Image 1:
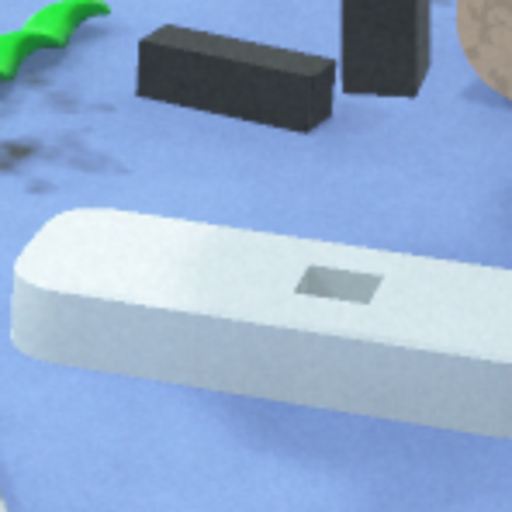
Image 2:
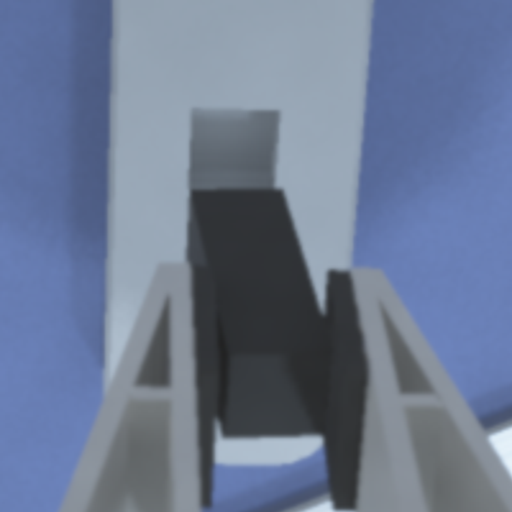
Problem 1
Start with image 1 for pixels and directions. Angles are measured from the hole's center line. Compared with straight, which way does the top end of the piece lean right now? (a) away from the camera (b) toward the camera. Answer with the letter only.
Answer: b

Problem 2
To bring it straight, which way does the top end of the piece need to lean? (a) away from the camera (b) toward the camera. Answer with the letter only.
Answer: a

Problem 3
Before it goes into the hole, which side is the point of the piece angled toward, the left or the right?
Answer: It's angled toward the right.

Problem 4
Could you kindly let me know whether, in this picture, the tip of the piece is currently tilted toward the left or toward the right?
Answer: The tip is tilted toward the right.

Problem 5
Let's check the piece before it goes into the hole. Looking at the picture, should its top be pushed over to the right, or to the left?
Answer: Right

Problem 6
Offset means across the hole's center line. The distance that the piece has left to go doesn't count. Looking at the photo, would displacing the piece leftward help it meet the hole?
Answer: Yes
